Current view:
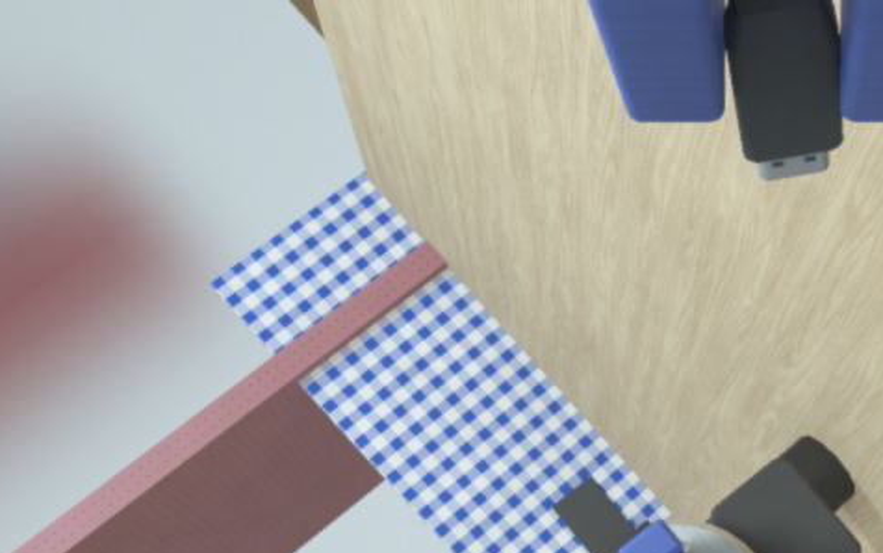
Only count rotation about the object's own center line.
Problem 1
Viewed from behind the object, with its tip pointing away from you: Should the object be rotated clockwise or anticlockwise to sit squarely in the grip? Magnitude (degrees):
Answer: Clockwise, 9 degrees

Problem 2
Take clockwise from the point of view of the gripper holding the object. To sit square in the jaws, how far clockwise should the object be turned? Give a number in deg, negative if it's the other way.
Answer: +9

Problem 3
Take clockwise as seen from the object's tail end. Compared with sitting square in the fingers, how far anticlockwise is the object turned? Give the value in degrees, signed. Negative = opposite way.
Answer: +9
